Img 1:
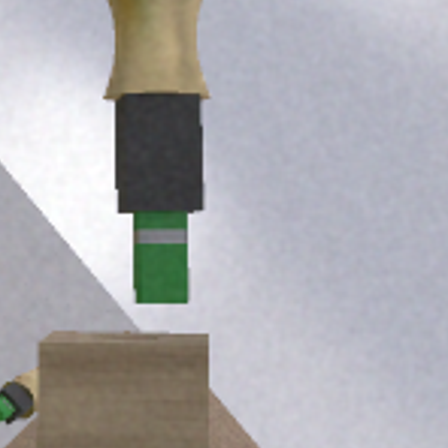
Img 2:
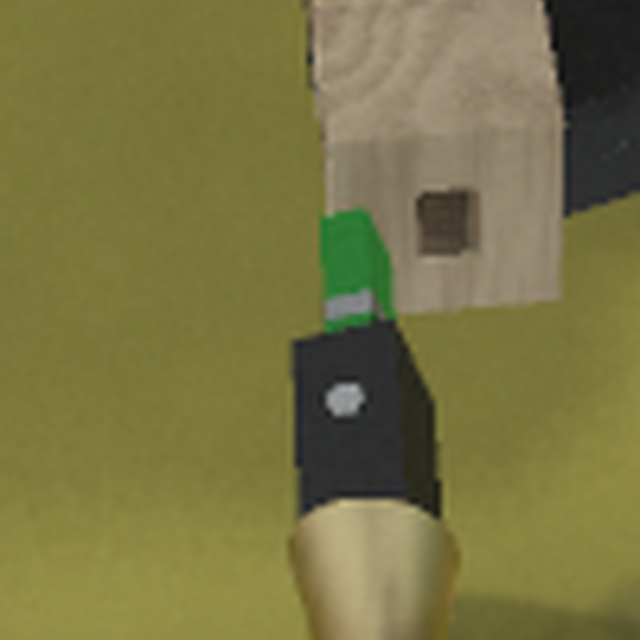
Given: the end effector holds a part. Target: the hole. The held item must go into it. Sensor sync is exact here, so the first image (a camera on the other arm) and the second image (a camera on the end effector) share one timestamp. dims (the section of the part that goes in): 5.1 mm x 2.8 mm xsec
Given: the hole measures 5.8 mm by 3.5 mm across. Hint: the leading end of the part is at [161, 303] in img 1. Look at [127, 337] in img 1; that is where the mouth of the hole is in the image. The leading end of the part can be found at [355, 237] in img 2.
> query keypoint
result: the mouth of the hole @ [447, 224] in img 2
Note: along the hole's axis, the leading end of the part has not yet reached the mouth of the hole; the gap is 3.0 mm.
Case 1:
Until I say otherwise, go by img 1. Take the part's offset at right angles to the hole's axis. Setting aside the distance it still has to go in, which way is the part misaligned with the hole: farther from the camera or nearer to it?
Farther
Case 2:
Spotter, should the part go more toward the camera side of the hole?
Yes
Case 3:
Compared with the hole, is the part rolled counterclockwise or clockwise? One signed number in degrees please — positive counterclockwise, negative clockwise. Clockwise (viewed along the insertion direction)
15
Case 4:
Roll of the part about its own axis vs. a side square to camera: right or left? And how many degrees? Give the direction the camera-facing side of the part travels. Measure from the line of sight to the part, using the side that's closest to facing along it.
Hard to tell from this view: somewhere between 8° left and 20° right. A closer look or another angle would help.
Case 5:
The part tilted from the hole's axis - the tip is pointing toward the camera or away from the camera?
toward
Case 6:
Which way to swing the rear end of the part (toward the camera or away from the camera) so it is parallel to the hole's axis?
toward
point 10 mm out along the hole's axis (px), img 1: [127, 233]
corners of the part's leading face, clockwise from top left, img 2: [318, 215], [366, 204], [392, 258], [344, 269]
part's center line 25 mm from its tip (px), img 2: [378, 628]
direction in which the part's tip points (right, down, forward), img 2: [-0.05, -0.71, 0.70]
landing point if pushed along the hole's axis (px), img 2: [351, 196]
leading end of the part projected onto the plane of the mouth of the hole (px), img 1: [161, 333]
